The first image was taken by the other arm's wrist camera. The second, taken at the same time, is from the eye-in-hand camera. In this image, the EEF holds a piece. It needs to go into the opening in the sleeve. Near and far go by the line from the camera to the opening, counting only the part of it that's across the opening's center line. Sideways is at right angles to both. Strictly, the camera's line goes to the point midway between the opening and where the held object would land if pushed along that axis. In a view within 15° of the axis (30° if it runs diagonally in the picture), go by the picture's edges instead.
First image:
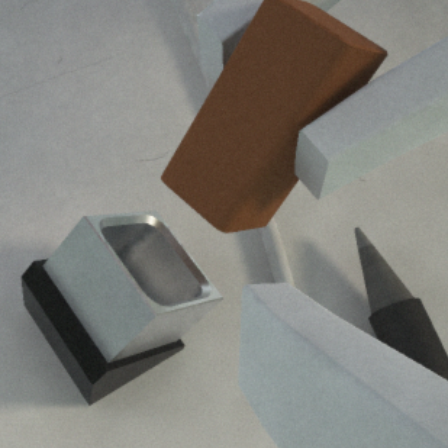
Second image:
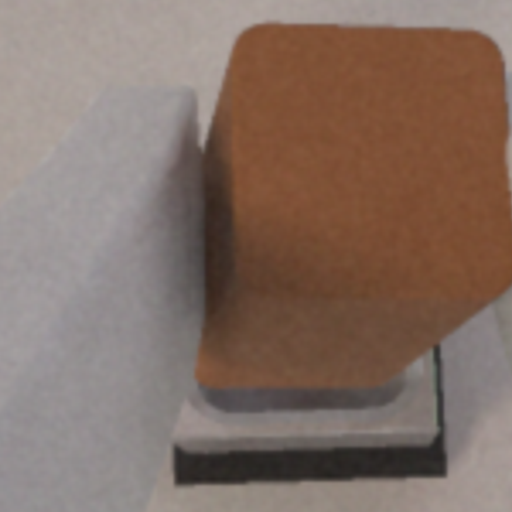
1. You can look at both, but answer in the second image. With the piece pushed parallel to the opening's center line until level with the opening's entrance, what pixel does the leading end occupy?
x=299, y=315
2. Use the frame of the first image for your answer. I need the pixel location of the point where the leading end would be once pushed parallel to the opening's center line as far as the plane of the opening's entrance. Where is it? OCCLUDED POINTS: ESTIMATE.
x=160, y=257
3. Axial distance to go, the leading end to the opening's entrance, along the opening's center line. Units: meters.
0.0210 m
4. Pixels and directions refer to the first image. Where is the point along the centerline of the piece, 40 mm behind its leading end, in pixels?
x=311, y=50
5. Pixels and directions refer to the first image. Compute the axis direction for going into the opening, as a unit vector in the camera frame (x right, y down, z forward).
[-0.53, 0.60, 0.60]
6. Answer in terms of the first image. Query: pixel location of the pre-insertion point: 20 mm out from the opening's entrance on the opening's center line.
x=207, y=205
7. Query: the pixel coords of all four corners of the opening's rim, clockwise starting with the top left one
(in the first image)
x=98, y=223, x=156, y=218, x=211, y=290, x=156, y=304
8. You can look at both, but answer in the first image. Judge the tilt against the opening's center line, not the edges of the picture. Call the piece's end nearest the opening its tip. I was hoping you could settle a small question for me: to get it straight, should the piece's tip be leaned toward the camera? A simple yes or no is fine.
No
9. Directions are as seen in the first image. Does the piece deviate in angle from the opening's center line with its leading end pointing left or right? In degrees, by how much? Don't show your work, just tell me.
Right, 11°
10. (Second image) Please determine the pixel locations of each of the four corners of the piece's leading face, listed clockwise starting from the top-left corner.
x=191, y=185, x=385, y=187, x=395, y=383, x=192, y=384
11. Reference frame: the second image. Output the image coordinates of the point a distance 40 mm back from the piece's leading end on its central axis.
x=360, y=179
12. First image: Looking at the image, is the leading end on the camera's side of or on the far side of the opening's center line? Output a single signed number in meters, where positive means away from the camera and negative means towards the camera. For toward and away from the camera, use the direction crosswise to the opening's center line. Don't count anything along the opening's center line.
0.0015
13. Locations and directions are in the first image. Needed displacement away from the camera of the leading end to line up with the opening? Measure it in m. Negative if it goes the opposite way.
-0.0015
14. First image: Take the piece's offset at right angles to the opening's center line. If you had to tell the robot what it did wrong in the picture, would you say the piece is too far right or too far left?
I'd say it's too far right.
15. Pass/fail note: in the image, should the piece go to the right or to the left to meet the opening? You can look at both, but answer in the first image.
To the left
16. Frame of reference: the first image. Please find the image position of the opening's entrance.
x=156, y=257
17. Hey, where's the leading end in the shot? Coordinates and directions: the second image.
x=291, y=283
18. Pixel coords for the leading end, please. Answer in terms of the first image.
x=213, y=202
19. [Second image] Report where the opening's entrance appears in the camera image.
x=299, y=301
